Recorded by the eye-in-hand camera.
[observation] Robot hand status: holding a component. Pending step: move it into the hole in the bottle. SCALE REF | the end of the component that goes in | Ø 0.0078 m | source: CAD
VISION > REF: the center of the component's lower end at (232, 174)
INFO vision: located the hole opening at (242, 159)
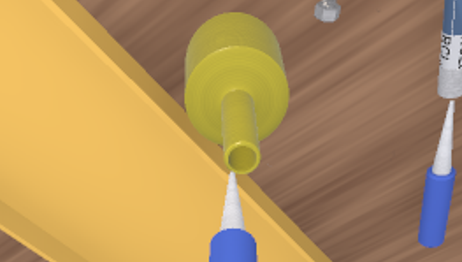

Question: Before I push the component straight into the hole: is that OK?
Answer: No. Move the component 3 mm to the right and 1 mm away from the viewer. Then guide it straight in.

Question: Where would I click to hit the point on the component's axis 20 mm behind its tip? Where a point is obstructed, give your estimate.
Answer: (232, 215)

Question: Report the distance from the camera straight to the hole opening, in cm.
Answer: 18.4 cm

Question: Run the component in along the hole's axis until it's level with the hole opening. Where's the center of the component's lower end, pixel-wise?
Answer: (231, 158)

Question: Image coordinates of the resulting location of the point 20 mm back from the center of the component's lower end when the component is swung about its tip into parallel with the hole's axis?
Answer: (235, 215)

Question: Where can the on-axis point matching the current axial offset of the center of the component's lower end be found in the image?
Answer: (243, 175)
